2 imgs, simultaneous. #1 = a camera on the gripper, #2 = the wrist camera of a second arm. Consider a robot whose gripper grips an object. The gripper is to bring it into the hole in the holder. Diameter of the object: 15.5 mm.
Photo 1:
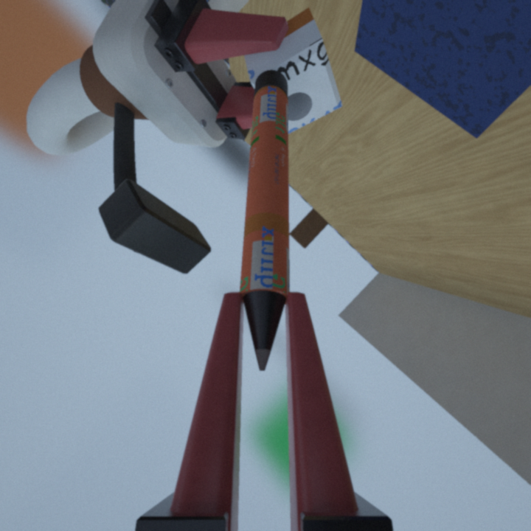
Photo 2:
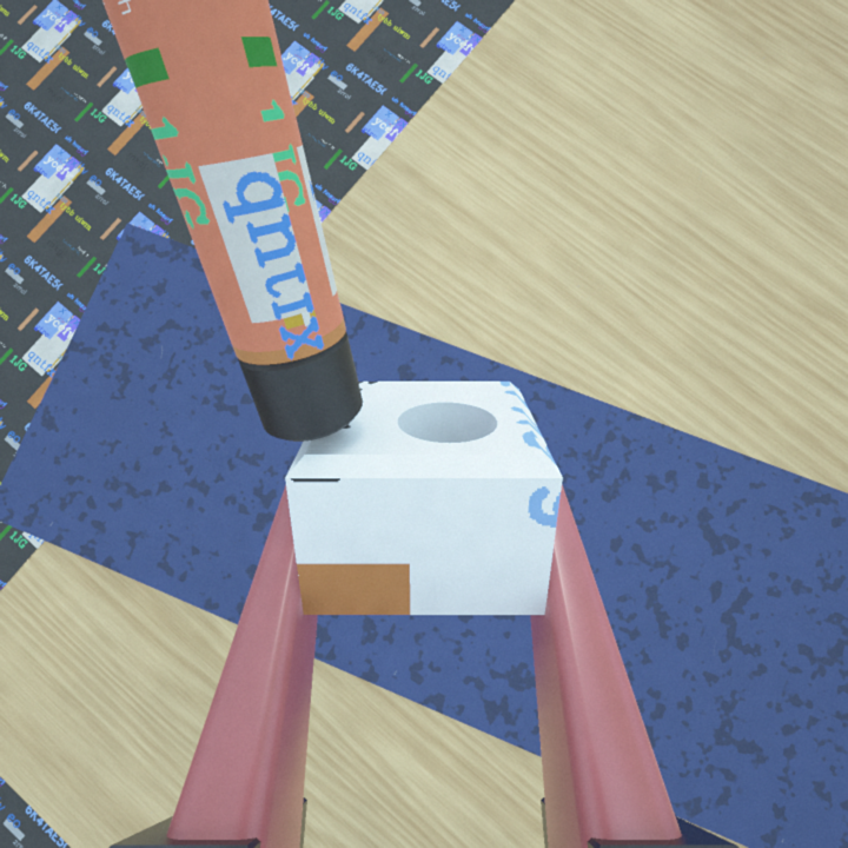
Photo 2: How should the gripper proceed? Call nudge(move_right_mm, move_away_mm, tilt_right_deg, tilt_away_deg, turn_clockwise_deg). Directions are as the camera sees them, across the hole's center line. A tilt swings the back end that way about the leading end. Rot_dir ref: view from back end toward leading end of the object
nudge(21.1, 4.0, 9, 8, 0)
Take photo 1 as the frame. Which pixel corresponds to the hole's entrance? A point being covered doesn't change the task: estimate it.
(296, 107)
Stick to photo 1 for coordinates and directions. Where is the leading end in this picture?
(271, 85)
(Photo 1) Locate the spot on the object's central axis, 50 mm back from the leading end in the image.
(268, 161)
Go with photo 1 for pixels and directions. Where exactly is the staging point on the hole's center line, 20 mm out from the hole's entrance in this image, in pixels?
(305, 134)
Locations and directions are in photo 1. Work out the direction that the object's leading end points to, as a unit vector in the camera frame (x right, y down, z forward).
[0.03, -0.88, 0.48]
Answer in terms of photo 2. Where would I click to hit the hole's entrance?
(447, 420)
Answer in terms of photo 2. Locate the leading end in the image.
(314, 415)
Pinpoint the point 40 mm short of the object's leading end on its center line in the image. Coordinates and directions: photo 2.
(222, 113)
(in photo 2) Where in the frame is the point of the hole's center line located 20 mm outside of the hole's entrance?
(449, 299)
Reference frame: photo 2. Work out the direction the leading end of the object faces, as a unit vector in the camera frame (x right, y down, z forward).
[0.14, 0.83, 0.54]
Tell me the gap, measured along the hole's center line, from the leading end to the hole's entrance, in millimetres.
3 mm
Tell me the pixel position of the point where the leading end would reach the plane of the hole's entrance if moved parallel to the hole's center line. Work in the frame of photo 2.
(316, 435)
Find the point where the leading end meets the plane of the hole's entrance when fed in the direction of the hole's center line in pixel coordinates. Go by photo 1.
(270, 80)
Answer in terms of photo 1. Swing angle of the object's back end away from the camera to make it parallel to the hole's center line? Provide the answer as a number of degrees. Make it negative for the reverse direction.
7
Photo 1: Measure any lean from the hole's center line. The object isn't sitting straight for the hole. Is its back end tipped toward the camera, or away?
Toward
